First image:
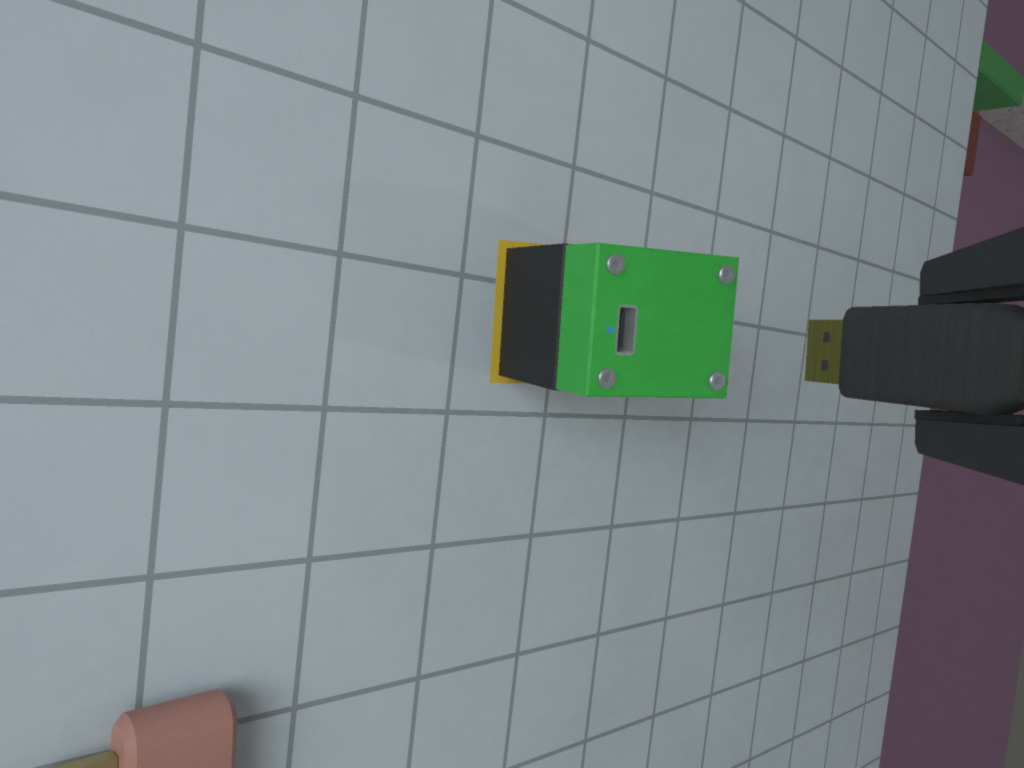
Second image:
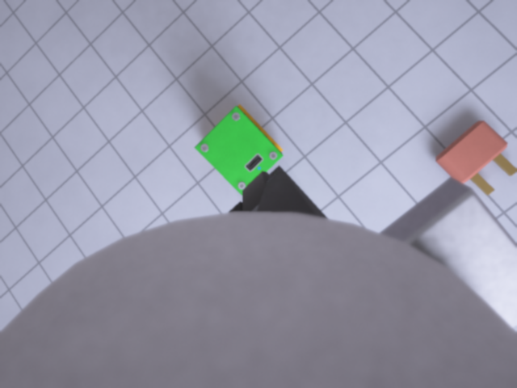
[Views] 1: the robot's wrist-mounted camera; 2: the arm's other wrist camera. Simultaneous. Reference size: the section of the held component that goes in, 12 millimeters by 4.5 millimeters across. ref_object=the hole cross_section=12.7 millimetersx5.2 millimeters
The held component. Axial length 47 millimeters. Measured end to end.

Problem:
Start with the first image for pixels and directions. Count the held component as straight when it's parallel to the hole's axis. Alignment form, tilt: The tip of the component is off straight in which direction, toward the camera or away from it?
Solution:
The tip is off straight by 6° away from the camera.
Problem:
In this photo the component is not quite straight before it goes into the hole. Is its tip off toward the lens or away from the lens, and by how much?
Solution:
Away from the lens, 6°
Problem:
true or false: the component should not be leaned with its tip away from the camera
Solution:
true
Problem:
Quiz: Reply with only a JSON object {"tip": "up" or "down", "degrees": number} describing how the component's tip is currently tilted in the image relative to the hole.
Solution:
{"tip": "down", "degrees": 2}
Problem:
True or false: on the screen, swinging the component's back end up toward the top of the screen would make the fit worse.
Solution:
True
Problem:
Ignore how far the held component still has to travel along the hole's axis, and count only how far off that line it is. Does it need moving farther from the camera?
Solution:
Yes.
